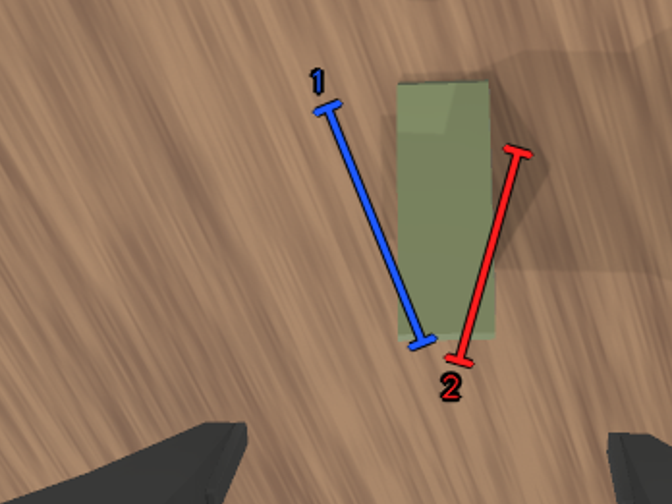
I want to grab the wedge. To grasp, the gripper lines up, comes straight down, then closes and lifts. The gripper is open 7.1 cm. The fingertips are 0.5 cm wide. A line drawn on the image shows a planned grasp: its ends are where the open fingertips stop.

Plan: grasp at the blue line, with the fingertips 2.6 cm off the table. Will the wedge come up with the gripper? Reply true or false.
false
